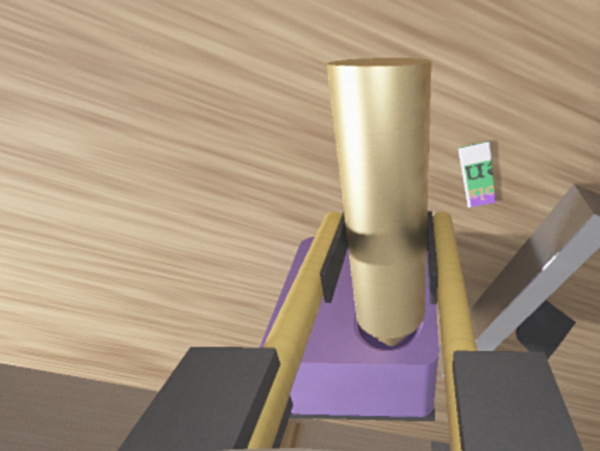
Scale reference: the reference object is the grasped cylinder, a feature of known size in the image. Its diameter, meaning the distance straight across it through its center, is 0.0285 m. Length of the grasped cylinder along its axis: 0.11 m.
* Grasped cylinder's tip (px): (392, 339)
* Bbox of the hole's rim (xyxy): [357, 295, 418, 346]
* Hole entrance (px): (388, 319)
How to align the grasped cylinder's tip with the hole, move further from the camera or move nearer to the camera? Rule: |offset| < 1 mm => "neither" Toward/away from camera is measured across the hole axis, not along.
Further
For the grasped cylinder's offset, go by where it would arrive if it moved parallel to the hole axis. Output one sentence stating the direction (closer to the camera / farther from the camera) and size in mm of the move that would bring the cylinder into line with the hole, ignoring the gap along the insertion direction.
Move it 12.3 mm farther from the camera.
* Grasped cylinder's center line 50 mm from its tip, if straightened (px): (386, 258)
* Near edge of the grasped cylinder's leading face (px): (392, 345)
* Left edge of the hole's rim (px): (357, 321)
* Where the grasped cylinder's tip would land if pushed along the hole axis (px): (392, 342)
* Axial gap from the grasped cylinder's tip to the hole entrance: 1.8 mm
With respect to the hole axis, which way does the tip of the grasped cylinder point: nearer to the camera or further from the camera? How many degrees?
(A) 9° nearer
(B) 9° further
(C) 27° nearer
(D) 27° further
A
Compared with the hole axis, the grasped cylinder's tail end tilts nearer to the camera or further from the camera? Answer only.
Further
